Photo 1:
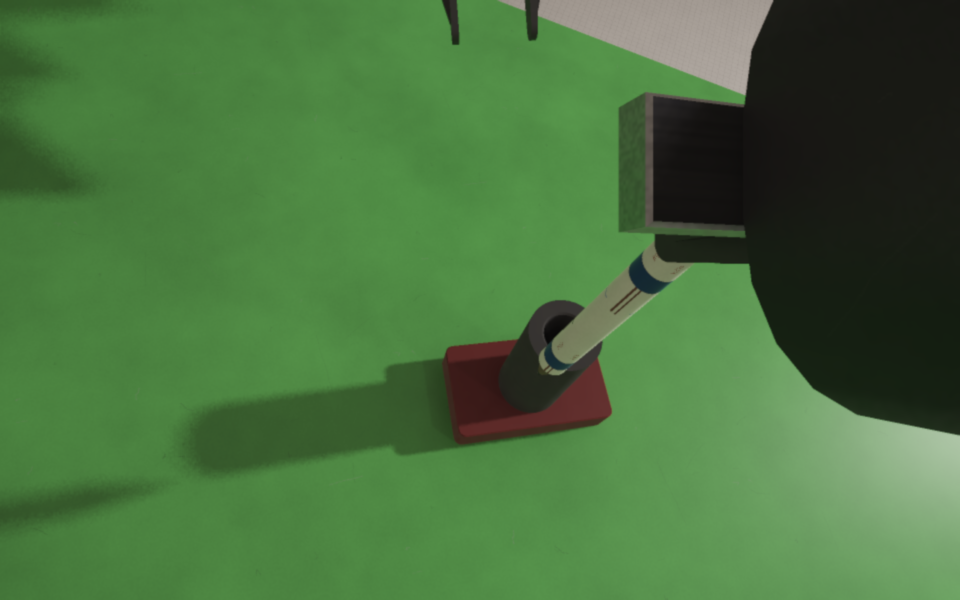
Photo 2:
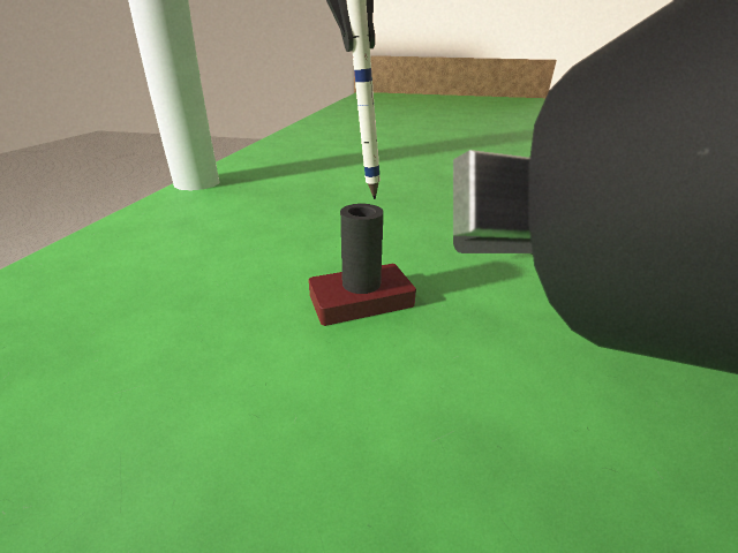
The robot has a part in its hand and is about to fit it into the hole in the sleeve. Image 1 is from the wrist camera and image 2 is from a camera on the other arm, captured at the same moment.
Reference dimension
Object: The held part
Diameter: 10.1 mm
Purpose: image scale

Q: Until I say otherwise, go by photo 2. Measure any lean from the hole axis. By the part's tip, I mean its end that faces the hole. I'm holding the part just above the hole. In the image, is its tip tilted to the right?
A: Yes
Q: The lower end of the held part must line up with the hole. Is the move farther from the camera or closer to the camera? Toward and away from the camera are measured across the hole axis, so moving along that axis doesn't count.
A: closer
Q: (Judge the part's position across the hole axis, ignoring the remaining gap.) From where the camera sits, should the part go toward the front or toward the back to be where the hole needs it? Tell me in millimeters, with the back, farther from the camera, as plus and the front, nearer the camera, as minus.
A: -18.4 mm
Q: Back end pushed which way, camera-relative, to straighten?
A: Away from the camera.
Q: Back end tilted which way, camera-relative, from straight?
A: Toward the camera.
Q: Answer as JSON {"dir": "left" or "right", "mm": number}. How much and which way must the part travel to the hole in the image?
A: {"dir": "left", "mm": 8.5}
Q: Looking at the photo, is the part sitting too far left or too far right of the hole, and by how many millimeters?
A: Too far right, 8.5 mm
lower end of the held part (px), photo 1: [538, 373]
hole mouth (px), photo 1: [565, 334]
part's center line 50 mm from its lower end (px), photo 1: [603, 315]
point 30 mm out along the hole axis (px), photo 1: [593, 299]
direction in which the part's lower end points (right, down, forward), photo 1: [-0.28, 0.44, 0.86]
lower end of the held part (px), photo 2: [374, 199]
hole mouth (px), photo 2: [362, 211]
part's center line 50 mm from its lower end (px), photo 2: [367, 123]
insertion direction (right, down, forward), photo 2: [-0.02, 0.85, 0.53]
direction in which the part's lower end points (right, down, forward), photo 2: [0.10, 0.83, 0.55]
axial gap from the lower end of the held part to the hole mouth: 1.7 mm
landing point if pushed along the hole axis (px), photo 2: [374, 201]
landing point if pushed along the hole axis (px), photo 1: [537, 375]
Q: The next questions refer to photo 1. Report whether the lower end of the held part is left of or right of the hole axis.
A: left
